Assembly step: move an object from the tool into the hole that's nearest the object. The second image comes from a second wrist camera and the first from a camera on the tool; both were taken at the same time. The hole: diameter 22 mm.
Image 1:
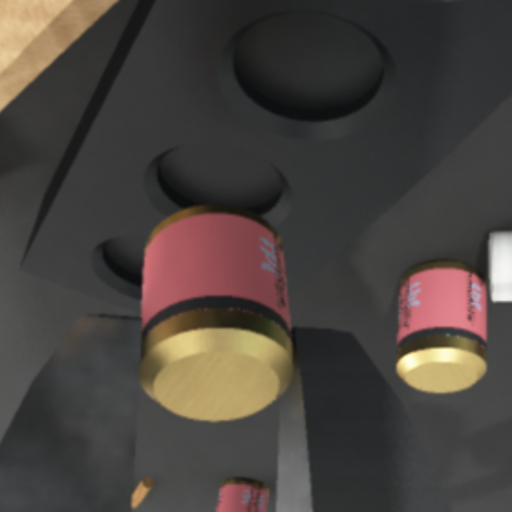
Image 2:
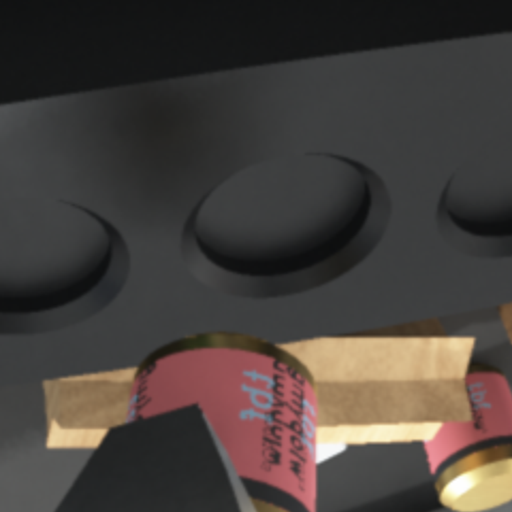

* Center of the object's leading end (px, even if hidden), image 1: [213, 244]
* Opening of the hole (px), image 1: [217, 193]
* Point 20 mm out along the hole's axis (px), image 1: [198, 294]
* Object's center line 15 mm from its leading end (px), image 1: [215, 324]
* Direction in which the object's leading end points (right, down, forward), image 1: [0.07, -0.64, 0.77]
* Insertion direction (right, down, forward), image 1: [0.23, -0.76, 0.61]
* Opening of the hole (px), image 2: [287, 231]
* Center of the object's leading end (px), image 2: [225, 377]
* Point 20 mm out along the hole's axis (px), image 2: [327, 370]
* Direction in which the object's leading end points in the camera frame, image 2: [0.17, -0.68, 0.71]
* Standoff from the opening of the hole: 17.3 mm
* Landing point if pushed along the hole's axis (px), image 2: [201, 258]
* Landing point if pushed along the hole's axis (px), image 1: [229, 154]
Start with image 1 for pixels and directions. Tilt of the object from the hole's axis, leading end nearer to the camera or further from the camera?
Further
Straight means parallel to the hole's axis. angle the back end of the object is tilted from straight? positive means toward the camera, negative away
+12°
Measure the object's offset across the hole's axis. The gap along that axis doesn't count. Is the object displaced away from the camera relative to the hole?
No
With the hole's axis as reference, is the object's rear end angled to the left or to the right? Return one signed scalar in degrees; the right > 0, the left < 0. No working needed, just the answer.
9
